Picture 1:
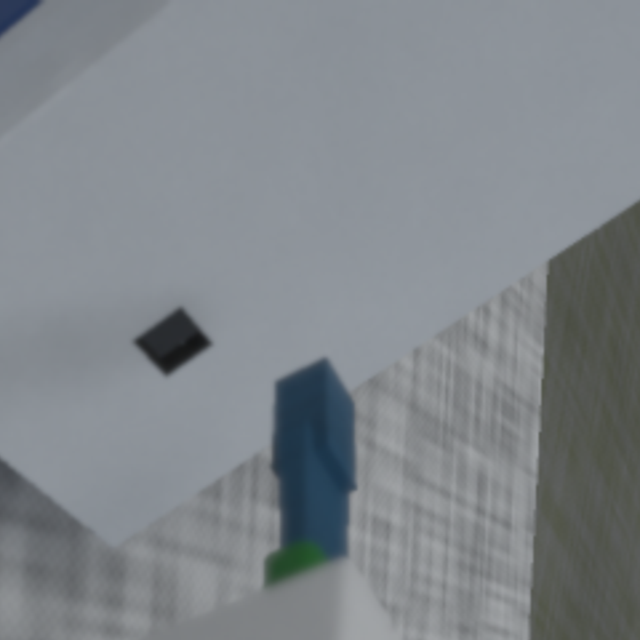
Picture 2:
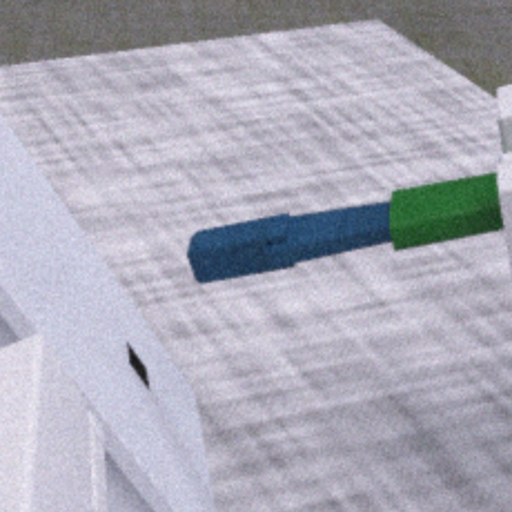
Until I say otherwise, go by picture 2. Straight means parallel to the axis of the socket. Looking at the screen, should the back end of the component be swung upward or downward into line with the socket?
upward
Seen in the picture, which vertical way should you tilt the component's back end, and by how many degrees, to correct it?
Up, 17.8°
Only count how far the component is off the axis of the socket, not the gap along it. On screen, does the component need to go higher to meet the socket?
No
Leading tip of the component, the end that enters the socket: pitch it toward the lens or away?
Toward the lens
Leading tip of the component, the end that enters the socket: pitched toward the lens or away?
Away
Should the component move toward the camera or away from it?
away
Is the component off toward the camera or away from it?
toward
